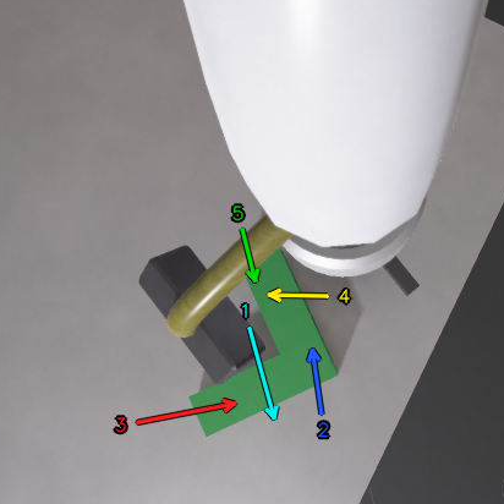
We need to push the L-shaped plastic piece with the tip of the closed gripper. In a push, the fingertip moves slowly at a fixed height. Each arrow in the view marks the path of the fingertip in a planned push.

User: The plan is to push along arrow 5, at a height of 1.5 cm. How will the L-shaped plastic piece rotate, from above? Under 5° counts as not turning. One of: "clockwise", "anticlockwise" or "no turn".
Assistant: no turn
